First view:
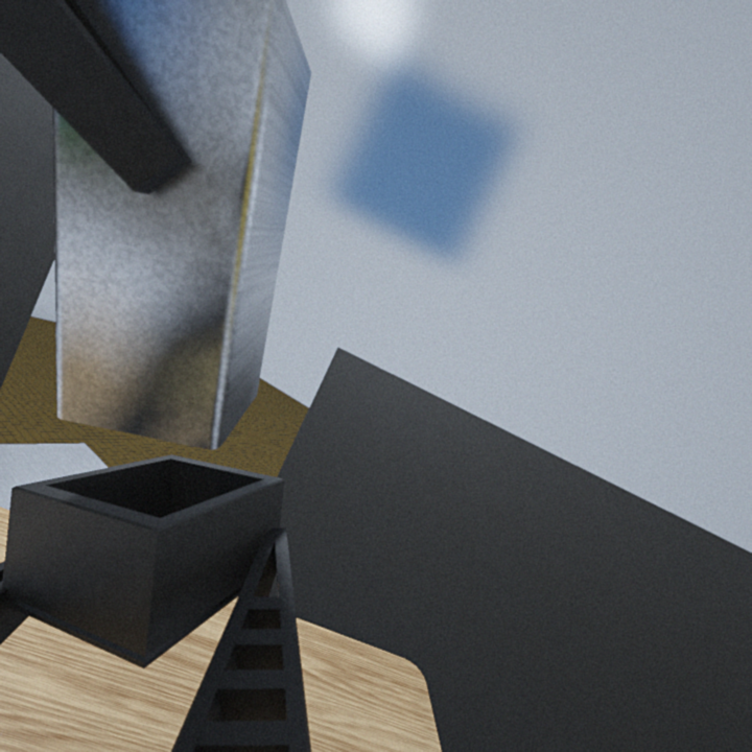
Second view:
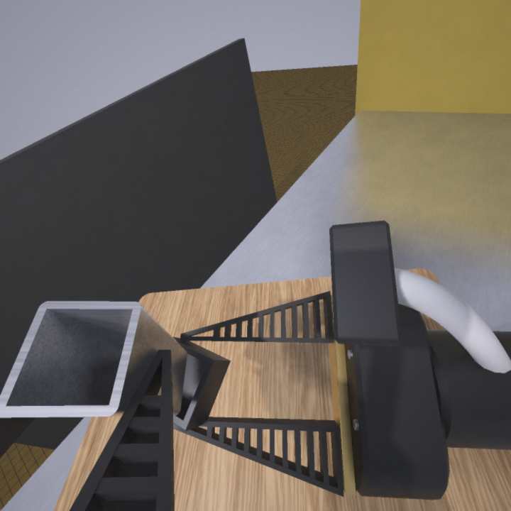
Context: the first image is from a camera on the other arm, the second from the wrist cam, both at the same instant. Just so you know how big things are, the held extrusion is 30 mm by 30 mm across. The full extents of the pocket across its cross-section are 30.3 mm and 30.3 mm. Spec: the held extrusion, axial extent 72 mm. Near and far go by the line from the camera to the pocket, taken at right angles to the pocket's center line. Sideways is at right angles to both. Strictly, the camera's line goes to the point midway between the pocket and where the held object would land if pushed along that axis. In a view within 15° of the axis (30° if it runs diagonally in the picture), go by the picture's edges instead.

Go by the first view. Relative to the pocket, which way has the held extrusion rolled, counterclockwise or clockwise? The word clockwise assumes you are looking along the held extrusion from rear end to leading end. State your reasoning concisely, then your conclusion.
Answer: Across its leading end, its midline runs from (103, 387) to (241, 417)
Matched to the pocket, that would run from (126, 378) to (226, 428)
So it's rolled about 24° counterclockwise
So: counterclockwise
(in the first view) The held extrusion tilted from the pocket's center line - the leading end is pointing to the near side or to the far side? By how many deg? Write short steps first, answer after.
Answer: If it were straight, the held extrusion would be seen about 83° from end-on
It's seen about 63° from end-on
Its rear end leans 83 - 63 = 20° to the near side, so its leading end points to the far side
So: 20 degrees to the far side
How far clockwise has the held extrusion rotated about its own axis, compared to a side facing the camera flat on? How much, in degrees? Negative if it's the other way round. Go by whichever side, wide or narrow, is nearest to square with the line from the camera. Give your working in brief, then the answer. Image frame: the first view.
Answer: Across its leading end, its midline runs from (103, 387) to (241, 417)
Square to the camera, that would run from (91, 398) to (244, 405)
So it's rolled about 22° clockwise
So: 22
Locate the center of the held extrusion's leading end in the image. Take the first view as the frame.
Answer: (174, 402)
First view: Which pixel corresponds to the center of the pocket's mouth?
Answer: (166, 481)
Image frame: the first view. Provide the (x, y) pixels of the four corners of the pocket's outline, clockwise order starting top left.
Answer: (44, 485), (170, 458), (264, 479), (159, 518)
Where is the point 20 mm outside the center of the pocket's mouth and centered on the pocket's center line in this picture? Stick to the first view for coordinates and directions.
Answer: (175, 393)
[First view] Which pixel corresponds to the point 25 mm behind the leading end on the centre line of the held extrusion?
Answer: (184, 292)
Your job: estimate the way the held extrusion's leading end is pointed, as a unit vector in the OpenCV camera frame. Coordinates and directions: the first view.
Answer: [-0.26, 0.91, 0.33]
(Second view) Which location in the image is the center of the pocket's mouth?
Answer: (174, 379)
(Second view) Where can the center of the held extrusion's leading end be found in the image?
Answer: (154, 380)
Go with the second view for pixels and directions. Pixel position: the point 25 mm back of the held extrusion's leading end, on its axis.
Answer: (136, 374)
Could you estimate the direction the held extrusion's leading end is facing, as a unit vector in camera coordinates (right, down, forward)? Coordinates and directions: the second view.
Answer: [-0.04, 0.51, 0.86]
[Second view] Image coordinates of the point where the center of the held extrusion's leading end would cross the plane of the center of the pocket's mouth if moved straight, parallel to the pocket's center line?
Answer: (174, 379)
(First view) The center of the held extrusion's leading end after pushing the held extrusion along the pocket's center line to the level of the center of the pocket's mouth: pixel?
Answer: (166, 481)
